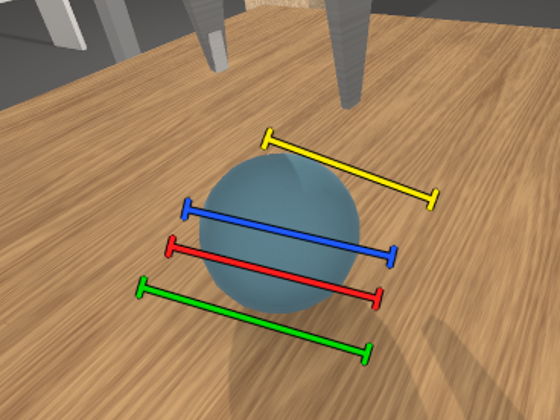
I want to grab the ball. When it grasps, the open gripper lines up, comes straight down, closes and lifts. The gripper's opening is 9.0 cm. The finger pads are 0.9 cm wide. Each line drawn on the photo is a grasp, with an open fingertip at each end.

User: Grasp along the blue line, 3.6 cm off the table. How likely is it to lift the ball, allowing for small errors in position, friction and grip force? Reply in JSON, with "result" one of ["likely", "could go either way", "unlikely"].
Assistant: {"result": "likely"}
